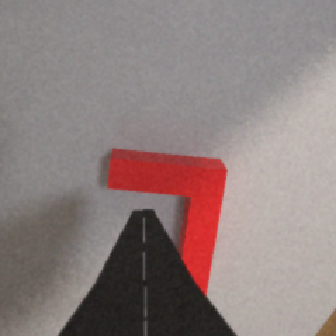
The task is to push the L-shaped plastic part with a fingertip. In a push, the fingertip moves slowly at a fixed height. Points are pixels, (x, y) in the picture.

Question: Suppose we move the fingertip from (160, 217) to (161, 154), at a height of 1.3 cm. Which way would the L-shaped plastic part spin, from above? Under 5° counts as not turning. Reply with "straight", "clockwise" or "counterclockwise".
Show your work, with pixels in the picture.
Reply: In the picture, it goes mostly up.
The center of mass is at (181, 207).
The push's line passes left of the center of mass.
Pushing up, left of the center of mass, turns it clockwise.
Answer: clockwise
